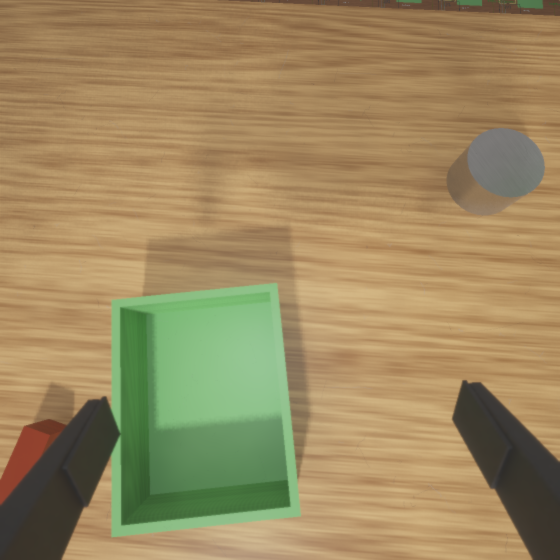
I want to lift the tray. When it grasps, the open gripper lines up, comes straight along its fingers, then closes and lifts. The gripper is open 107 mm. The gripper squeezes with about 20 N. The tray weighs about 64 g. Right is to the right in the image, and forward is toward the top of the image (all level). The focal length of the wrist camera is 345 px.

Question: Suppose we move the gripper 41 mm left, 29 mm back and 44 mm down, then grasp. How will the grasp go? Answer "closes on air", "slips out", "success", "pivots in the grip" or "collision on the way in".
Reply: closes on air

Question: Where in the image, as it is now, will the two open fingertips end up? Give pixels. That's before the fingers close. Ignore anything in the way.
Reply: (60, 469) and (315, 457)

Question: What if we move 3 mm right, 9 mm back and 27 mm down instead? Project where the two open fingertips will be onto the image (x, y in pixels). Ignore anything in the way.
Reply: (153, 428) and (432, 415)

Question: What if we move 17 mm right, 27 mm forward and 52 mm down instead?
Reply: (208, 335) and (432, 325)

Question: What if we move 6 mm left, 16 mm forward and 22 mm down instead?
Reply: (128, 360) and (407, 348)

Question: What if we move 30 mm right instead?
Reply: (210, 415) and (552, 399)

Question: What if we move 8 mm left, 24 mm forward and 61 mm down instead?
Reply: (160, 343) and (374, 334)

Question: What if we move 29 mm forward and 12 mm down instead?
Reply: (138, 324) and (431, 311)
